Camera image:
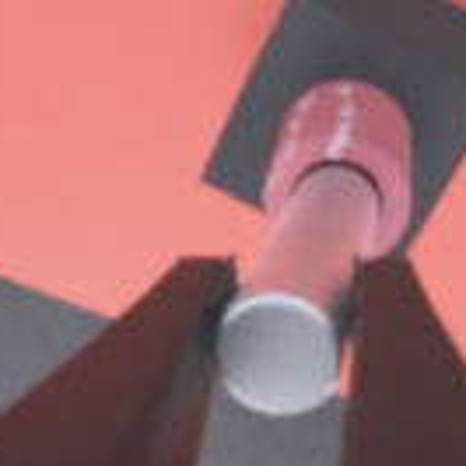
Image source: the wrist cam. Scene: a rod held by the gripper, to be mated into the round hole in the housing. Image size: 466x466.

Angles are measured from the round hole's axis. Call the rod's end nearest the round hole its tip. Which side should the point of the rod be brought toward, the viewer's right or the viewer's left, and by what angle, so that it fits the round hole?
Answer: The viewer's left, 3°
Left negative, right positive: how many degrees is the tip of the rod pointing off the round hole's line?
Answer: 3°
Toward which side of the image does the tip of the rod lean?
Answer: Right
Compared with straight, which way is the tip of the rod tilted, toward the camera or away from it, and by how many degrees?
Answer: Away from the camera, 10°
